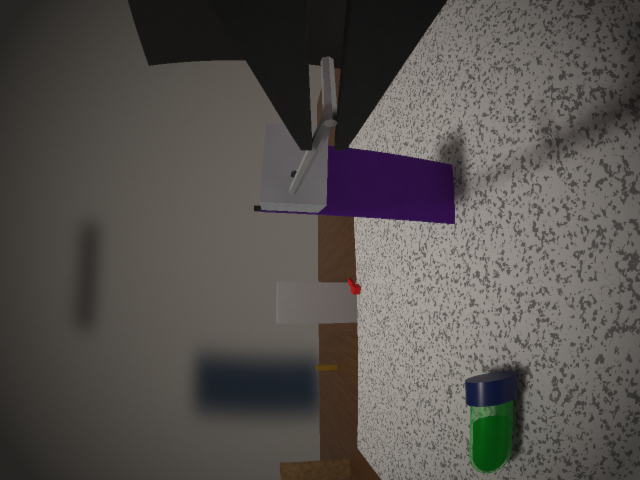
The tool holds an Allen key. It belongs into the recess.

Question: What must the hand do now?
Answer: Swing the Allen key's rear end 4° left and 6° down in the image, pivoting on its leading end. Shift the Allen key 1.4 mm right and 11.0 mm up in the image. Then guide it straight in.

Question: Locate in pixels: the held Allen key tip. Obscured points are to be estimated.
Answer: (292, 191)

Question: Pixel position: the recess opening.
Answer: (294, 174)

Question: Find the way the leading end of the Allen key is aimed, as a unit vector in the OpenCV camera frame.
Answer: [-0.25, 0.15, 0.96]

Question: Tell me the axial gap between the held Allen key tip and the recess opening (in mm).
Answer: 4.9 mm

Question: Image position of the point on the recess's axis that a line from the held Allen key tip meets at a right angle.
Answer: (295, 171)

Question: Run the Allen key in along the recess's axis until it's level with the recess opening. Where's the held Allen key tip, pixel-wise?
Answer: (292, 193)

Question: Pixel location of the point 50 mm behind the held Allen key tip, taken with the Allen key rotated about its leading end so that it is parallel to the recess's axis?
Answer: (303, 160)
